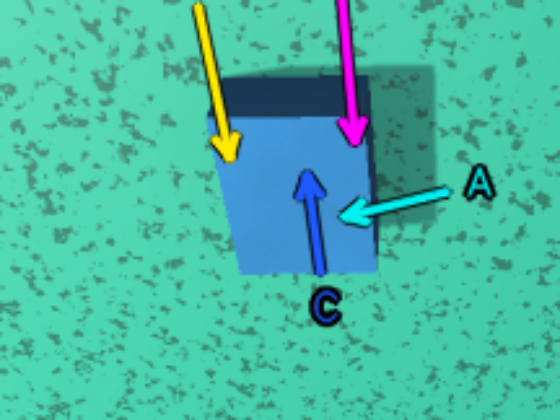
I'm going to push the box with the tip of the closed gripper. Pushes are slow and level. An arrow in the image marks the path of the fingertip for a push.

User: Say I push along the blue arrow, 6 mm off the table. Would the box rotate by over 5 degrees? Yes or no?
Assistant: No
